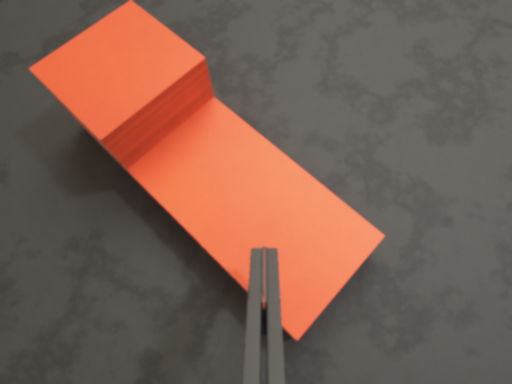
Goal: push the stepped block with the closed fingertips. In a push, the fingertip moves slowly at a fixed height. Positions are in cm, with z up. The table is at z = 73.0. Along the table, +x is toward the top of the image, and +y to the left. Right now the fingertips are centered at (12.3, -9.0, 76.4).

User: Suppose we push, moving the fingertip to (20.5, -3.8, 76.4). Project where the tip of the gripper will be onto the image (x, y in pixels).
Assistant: (142, 73)

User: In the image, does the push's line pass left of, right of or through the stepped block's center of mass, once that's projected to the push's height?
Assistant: Through it

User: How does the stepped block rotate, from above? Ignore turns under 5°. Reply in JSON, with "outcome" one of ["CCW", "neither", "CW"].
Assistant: {"outcome": "neither"}
